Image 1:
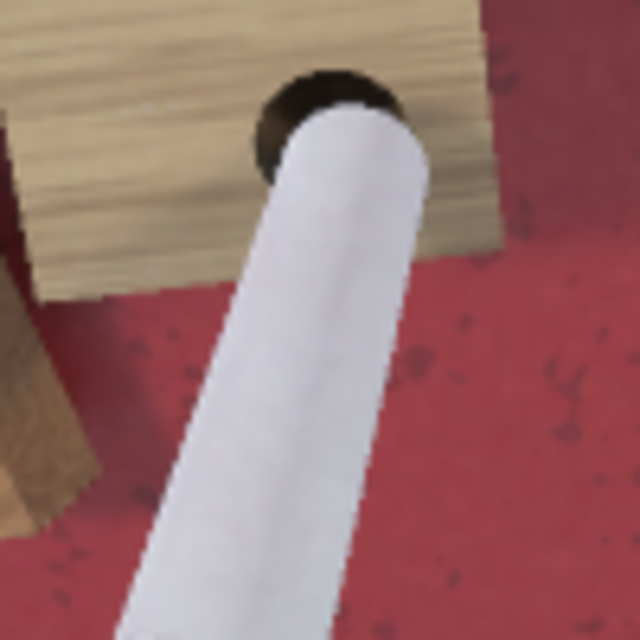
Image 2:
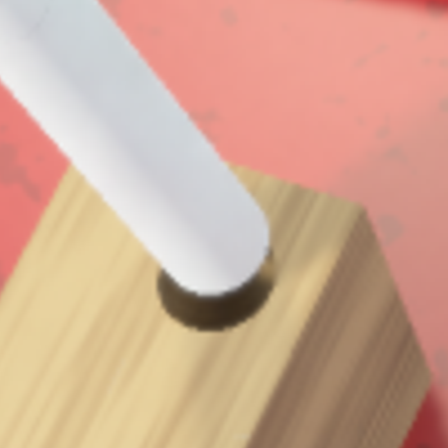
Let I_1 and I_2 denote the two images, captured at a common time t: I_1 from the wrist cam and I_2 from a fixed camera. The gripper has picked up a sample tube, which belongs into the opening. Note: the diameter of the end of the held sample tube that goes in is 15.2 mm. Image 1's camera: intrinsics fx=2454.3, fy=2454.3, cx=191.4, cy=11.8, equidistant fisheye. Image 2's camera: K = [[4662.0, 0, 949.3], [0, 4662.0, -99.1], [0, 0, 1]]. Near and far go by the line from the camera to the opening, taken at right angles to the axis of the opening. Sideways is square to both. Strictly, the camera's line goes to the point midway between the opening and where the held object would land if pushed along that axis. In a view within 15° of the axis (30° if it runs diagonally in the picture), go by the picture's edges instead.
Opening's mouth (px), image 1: (333, 142)
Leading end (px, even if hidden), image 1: (356, 169)
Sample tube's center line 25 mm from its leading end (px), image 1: (326, 277)
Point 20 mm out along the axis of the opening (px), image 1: (336, 222)
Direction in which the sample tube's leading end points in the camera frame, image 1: [0.17, -0.35, 0.92]
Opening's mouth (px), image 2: (216, 277)
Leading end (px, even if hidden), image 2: (217, 243)
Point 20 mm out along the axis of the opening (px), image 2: (185, 211)
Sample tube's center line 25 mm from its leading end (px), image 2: (165, 181)
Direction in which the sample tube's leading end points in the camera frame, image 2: [0.13, 0.40, 0.91]
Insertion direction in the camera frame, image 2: [0.08, 0.52, 0.85]
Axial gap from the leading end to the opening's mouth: 6.4 mm
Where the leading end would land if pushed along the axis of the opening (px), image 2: (227, 264)
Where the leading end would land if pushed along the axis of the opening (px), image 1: (354, 145)
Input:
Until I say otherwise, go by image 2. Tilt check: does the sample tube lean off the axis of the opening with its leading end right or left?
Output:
Right
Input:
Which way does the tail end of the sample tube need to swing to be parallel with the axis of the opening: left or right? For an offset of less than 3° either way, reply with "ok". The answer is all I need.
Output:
Right
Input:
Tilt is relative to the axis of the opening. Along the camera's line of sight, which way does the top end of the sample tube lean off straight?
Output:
Toward the camera
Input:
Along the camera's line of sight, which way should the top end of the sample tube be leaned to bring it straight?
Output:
Away from the camera
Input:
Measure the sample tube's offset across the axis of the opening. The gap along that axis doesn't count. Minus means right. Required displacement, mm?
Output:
2.0 mm
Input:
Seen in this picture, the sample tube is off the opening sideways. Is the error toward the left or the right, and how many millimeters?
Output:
Toward the right, 2.0 mm
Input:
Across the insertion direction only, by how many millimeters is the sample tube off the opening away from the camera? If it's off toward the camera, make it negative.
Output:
+1.1 mm
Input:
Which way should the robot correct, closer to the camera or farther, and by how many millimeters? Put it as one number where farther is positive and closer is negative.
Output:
-1.1 mm
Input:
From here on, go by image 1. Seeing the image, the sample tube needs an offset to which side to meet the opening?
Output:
The left
